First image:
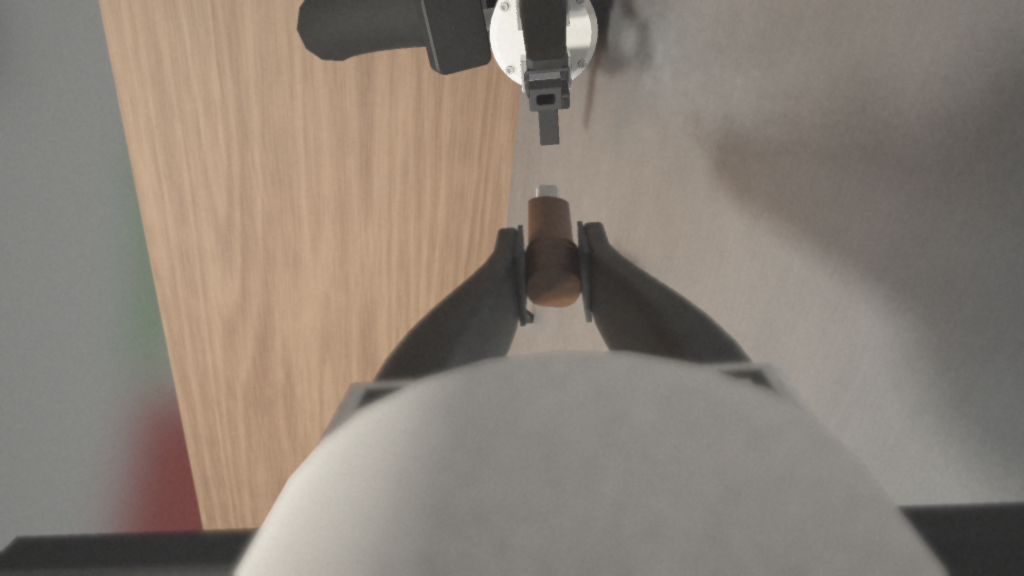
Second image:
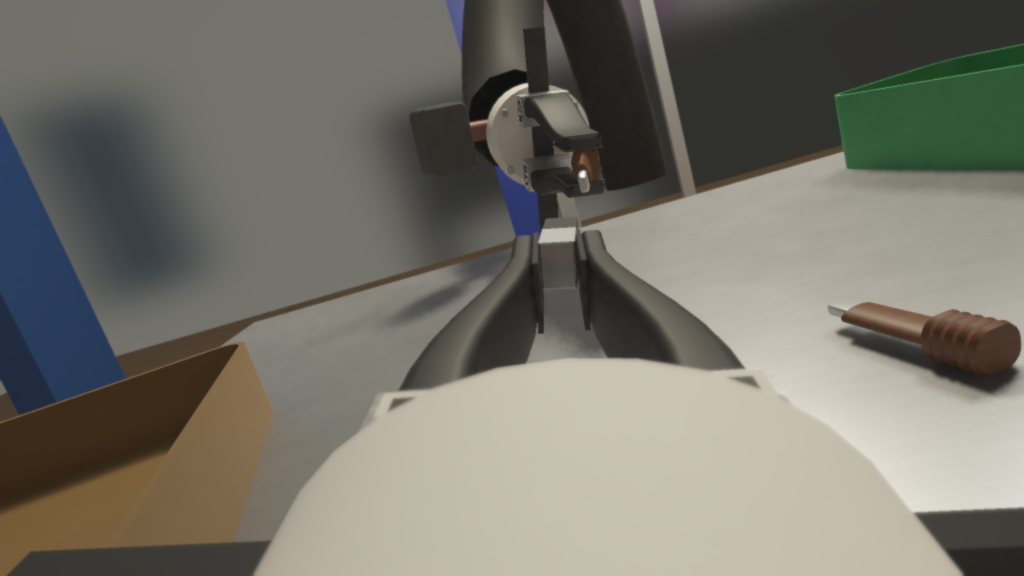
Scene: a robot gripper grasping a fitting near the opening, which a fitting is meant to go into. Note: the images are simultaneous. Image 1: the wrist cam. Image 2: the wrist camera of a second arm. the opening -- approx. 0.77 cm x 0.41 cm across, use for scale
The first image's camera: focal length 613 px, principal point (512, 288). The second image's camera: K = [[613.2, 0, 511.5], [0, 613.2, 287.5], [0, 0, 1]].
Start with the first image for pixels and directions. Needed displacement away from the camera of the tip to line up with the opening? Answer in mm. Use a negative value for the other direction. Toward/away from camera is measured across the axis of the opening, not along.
-4.2
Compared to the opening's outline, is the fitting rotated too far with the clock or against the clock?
with
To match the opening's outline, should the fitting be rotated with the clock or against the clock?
against
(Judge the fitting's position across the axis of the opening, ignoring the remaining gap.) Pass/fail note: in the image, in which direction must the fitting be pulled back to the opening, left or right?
Right
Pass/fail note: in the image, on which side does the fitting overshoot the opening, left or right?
Left
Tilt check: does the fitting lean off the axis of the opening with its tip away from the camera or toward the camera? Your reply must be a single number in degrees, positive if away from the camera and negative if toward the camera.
0
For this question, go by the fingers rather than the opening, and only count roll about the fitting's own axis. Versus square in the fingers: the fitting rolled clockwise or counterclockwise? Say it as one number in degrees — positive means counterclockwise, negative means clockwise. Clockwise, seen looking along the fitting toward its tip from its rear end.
-9
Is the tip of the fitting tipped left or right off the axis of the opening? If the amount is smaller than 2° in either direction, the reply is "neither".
neither
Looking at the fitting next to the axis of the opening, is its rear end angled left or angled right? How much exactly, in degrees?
0°
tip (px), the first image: (547, 188)
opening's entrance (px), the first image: (546, 99)
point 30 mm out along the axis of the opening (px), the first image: (548, 129)
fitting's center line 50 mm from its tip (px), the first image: (553, 283)
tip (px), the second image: (583, 184)
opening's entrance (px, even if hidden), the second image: (563, 238)
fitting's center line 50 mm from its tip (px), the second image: (586, 161)
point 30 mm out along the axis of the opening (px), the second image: (568, 212)
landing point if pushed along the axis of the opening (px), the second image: (577, 232)
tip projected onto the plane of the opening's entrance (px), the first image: (543, 110)
